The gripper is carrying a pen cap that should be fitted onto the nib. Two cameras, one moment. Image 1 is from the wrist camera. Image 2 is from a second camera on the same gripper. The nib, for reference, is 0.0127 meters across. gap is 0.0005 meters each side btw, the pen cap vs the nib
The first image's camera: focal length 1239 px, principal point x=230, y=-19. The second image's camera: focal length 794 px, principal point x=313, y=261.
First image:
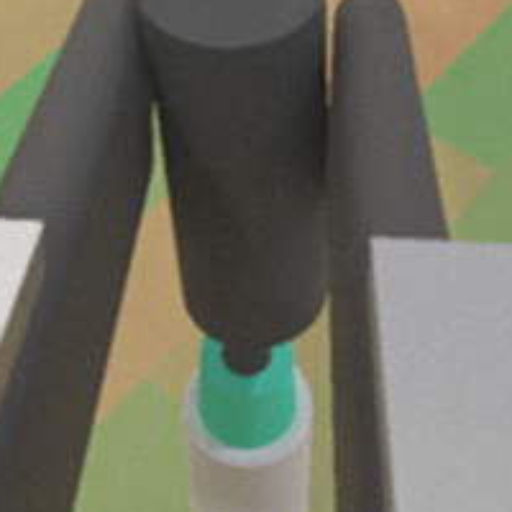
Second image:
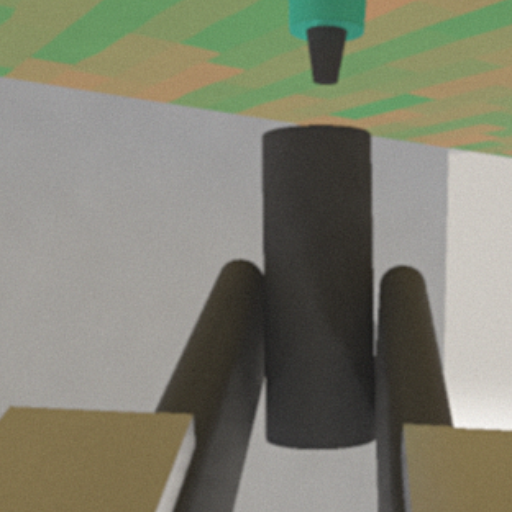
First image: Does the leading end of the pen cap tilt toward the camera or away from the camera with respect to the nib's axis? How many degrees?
Toward, 1°
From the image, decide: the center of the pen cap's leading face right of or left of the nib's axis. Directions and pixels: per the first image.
Right
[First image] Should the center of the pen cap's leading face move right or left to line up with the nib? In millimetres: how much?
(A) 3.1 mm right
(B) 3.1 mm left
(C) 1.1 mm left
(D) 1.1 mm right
C
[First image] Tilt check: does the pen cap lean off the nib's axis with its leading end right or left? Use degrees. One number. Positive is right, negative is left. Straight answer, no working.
2
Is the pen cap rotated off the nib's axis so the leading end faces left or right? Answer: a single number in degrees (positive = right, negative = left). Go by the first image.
2
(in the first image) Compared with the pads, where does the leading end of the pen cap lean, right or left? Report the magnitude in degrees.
Right, 3°
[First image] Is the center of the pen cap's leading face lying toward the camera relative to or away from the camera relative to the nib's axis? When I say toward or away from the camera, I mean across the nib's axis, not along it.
Toward
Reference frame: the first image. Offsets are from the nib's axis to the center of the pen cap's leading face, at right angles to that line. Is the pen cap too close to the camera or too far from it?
Too close
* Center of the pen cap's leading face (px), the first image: x=254, y=286
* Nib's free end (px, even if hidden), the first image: x=246, y=317
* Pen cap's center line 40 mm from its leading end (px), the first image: x=235, y=27
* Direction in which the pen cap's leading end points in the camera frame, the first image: [0.06, 0.75, 0.66]
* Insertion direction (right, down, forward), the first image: [0.02, 0.74, 0.67]
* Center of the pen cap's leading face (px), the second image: x=316, y=134
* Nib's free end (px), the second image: x=325, y=82
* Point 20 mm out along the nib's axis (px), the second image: x=322, y=212
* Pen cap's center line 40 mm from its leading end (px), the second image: x=320, y=400
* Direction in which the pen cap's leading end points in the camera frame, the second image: [-0.01, -1.00, 0.02]
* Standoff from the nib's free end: 8.3 mm
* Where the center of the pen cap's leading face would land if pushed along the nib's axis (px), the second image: x=317, y=80
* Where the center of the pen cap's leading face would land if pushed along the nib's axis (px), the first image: x=255, y=326
